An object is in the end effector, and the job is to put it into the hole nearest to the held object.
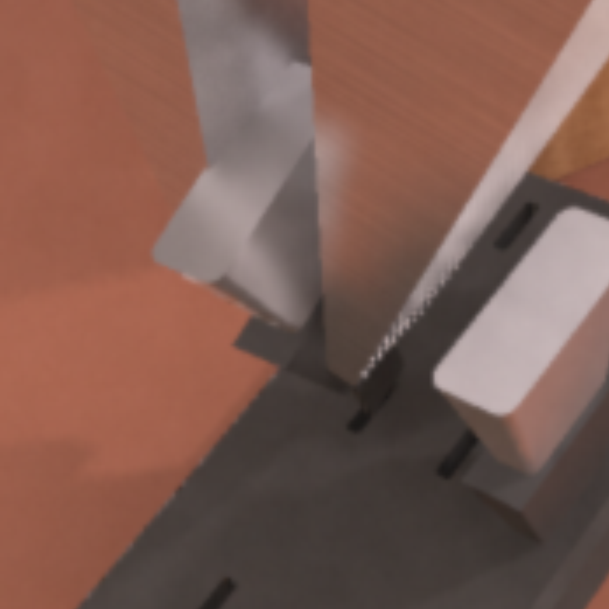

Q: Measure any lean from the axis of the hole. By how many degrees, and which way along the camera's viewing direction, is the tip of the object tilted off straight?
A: 6° away from the camera
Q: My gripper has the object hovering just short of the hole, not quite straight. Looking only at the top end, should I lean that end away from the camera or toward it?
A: Away from the camera.
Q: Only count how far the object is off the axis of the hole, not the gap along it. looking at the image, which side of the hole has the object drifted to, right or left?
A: right
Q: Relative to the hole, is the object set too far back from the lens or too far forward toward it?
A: Too far back from the lens, 2 mm.
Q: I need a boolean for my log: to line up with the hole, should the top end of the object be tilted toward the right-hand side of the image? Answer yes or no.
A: yes
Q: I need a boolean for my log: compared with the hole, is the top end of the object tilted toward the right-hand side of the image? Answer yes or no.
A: no
